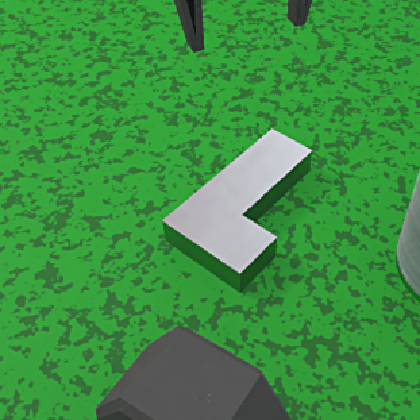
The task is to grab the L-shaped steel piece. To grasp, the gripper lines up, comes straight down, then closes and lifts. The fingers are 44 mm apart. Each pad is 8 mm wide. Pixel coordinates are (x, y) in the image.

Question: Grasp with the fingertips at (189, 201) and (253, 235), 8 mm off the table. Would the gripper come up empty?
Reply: Yes
